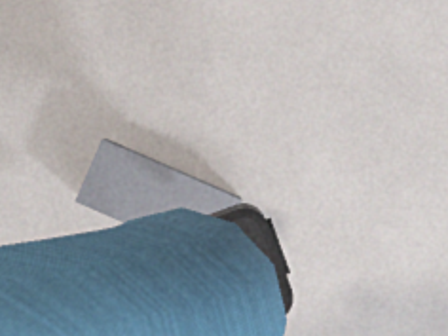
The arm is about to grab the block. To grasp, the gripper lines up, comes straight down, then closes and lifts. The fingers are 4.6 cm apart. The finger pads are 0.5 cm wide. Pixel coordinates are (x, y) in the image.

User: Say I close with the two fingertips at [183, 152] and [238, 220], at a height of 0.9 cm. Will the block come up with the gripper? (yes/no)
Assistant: no
